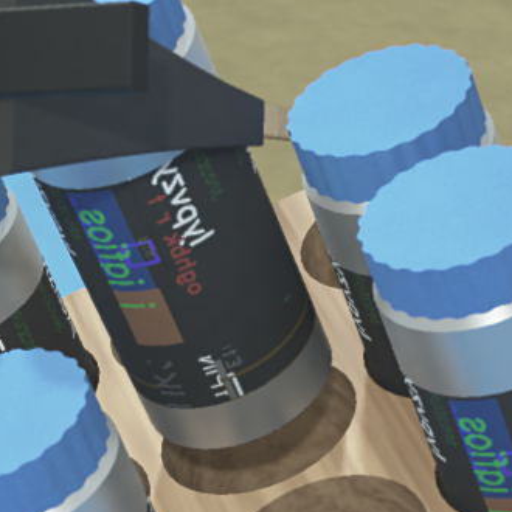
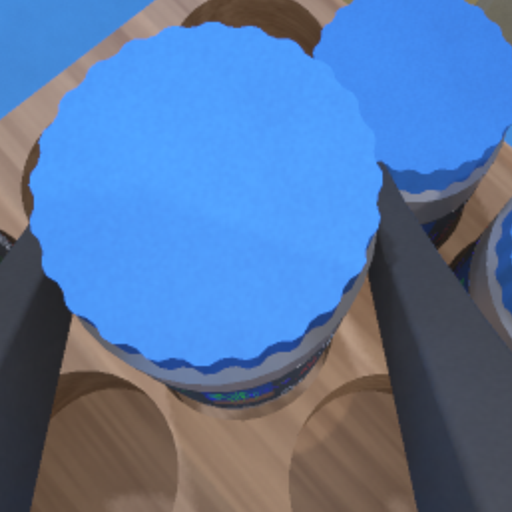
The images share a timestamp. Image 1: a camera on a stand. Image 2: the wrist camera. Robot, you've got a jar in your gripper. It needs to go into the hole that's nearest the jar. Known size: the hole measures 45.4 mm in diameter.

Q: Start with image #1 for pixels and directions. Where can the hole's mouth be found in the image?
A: (258, 424)
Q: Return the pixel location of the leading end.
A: (242, 387)
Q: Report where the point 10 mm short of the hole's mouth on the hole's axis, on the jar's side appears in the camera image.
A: (243, 390)
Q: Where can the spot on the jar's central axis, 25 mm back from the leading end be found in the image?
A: (204, 301)
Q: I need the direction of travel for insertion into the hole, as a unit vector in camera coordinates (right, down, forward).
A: [0.29, 0.78, 0.56]
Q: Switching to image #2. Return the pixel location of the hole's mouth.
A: (240, 317)
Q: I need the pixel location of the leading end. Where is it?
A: (238, 309)
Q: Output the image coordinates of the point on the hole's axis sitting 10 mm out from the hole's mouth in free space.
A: (238, 310)
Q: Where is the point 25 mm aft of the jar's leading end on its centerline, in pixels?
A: (233, 291)
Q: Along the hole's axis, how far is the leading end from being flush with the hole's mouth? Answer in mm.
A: 10.9 mm
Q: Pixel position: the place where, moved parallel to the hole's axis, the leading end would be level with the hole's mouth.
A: (239, 317)
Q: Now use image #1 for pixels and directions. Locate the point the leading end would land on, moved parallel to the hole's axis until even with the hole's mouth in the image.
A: (258, 424)
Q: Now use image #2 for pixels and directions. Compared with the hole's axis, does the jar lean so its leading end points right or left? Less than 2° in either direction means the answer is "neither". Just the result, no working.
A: neither
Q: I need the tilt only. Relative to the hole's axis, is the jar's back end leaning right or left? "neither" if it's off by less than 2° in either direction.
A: neither
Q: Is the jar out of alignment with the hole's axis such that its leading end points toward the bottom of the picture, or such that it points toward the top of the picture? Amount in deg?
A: 3° up
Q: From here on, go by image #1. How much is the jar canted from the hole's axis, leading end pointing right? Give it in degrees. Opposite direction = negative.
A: 1
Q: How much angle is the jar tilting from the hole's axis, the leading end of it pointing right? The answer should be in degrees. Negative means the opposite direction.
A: 1
